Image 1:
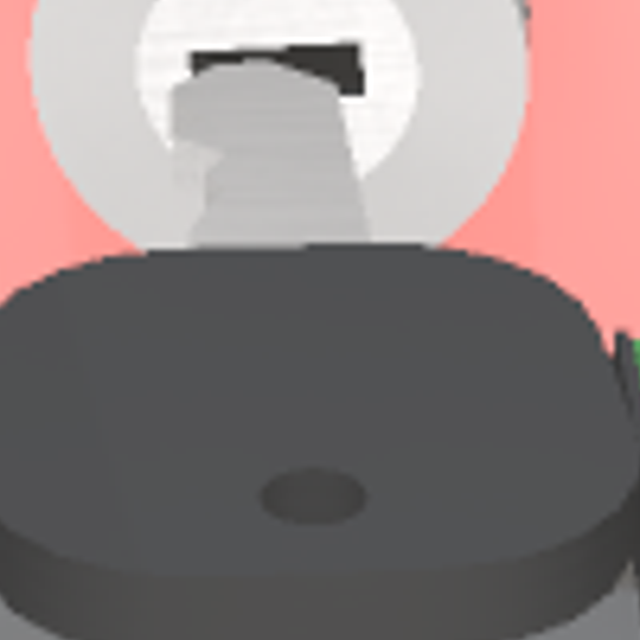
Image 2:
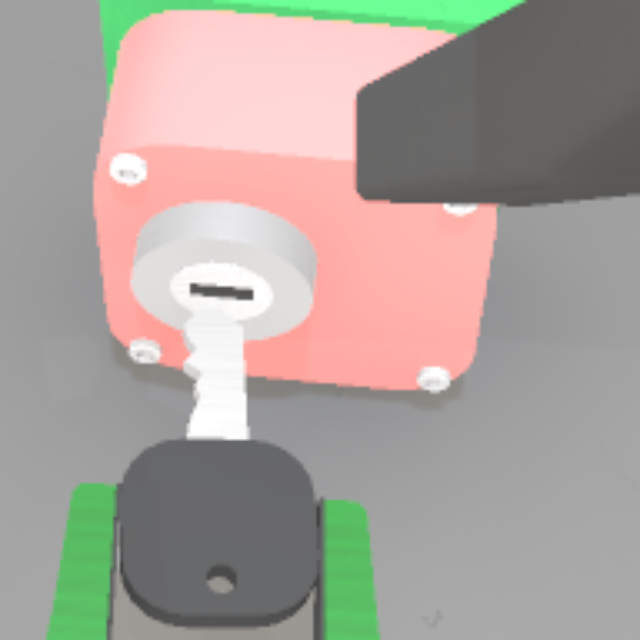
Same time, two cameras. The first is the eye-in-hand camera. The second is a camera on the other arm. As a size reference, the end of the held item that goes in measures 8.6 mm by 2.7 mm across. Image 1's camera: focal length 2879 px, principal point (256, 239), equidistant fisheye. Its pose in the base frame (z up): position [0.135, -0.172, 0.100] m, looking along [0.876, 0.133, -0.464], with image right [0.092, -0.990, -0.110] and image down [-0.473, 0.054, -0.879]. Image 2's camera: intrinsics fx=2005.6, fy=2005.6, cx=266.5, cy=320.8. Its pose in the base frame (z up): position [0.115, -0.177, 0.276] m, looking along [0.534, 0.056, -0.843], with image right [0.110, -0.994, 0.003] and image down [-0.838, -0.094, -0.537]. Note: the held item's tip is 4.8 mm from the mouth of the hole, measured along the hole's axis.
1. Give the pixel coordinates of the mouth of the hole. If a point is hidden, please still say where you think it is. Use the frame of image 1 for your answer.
(277, 73)

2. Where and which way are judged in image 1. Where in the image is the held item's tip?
(245, 87)

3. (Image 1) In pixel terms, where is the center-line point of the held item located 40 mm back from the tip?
(309, 514)

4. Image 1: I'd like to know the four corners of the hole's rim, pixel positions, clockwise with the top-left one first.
(188, 52), (360, 41), (366, 94), (195, 104)

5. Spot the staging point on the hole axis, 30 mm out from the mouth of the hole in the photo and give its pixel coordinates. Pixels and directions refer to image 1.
(217, 371)

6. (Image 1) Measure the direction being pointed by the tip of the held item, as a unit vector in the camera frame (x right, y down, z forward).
[-0.06, -0.45, 0.89]

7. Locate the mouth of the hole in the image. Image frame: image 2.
(221, 291)

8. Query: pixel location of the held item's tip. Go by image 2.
(209, 313)

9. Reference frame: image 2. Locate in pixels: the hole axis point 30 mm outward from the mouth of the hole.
(194, 478)

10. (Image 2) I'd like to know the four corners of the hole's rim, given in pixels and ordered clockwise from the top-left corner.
(189, 282), (253, 288), (253, 300), (190, 294)

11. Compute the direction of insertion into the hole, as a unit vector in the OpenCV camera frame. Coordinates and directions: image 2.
[0.11, -0.84, 0.53]

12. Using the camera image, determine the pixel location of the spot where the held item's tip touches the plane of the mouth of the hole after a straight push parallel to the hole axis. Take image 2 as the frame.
(214, 285)

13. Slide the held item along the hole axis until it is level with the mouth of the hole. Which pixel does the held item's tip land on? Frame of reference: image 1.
(253, 47)

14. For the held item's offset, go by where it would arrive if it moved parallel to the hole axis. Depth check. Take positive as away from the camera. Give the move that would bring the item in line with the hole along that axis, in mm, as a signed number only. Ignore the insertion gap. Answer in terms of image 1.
+1.2

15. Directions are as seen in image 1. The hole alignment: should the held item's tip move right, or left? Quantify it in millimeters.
right, 1.4 mm

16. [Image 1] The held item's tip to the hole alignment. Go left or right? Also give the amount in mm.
right, 1.4 mm

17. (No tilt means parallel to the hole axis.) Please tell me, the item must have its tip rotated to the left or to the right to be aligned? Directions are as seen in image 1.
To the right.

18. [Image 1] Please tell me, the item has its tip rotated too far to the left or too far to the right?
Too far to the left.

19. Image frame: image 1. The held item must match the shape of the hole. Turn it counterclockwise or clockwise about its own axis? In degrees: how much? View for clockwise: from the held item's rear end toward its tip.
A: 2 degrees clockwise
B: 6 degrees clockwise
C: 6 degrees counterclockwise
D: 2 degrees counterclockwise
C

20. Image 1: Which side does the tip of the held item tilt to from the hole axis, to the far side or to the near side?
far side

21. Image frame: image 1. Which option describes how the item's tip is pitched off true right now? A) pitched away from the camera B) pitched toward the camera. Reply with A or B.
A

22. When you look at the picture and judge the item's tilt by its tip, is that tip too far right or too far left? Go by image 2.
The tip is too far left.

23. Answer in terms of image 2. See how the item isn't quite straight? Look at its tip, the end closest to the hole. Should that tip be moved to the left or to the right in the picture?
Right
